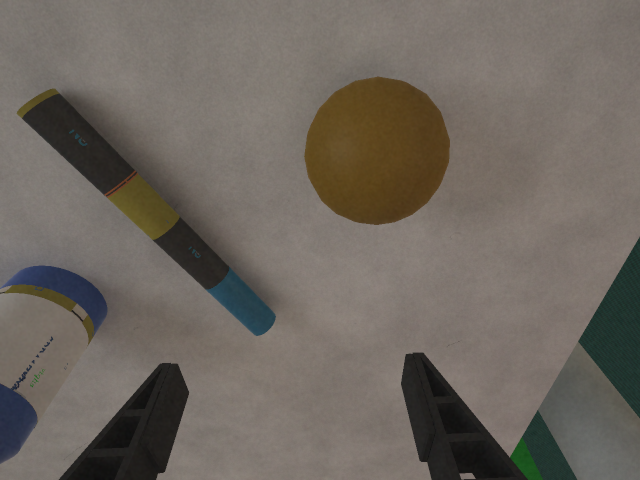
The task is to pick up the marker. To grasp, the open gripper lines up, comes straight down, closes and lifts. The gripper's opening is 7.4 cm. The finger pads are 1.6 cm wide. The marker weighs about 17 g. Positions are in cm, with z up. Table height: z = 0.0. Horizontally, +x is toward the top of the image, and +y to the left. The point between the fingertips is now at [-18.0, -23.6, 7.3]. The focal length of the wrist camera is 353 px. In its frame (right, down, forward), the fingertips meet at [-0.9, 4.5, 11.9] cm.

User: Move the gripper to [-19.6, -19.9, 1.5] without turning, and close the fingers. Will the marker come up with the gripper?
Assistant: No
